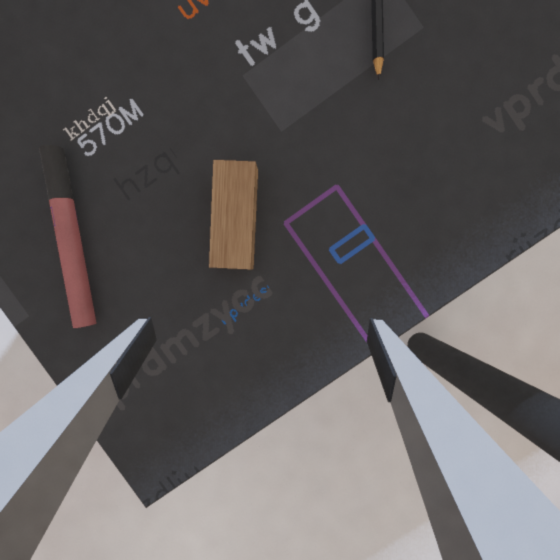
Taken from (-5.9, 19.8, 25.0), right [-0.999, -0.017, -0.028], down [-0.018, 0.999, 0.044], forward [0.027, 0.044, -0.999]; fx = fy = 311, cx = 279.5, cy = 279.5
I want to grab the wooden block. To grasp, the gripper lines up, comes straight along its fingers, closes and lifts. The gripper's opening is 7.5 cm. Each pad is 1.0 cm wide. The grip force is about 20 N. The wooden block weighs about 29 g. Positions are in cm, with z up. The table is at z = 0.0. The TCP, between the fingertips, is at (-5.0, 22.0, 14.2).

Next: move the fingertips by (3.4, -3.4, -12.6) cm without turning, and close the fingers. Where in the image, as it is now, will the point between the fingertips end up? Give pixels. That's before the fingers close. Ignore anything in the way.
(230, 249)

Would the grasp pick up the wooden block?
Yes.

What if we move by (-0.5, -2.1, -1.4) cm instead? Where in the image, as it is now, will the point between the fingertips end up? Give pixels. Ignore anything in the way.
(277, 269)

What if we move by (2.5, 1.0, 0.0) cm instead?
(188, 356)

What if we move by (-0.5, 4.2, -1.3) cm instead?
(273, 426)

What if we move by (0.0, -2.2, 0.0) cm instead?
(262, 267)
